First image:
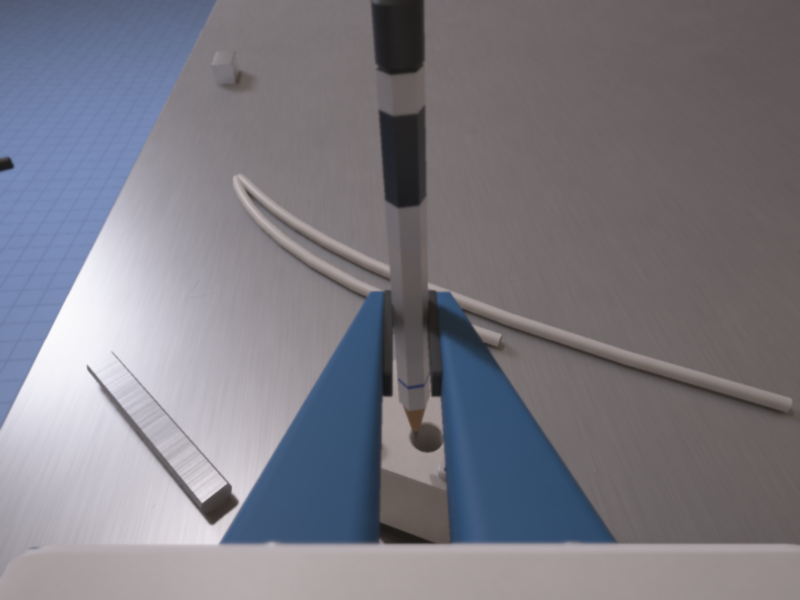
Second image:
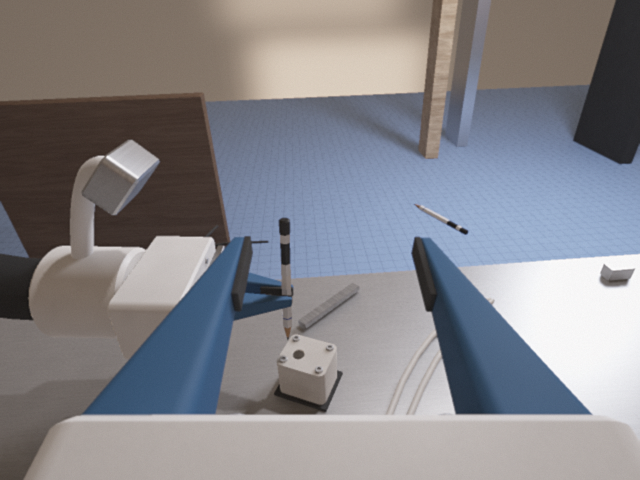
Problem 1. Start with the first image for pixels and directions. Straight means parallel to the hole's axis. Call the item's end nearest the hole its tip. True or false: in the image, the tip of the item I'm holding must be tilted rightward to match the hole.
False

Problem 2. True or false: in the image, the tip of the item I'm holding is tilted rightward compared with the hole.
True

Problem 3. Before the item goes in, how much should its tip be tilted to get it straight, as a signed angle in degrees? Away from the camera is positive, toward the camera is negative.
+3°

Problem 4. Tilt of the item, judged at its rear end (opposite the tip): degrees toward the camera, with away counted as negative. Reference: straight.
-3°

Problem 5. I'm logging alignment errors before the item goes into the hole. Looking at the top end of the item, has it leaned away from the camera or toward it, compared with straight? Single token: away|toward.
away

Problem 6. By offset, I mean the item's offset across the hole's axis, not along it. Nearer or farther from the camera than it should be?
nearer

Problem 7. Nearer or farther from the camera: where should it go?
farther

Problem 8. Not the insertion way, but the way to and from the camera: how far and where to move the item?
8.3 mm farther from the camera

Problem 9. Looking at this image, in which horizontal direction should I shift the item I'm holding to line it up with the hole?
To the right.
